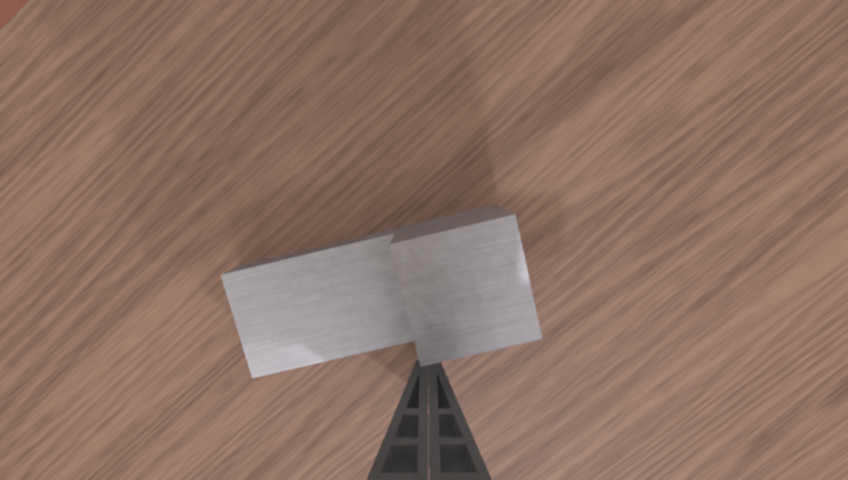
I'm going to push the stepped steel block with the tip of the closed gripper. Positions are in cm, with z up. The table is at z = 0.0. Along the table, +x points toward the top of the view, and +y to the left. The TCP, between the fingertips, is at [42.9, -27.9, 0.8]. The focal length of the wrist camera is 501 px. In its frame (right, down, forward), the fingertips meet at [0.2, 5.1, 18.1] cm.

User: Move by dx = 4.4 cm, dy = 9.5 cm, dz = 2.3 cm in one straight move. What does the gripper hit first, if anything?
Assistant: The stepped steel block
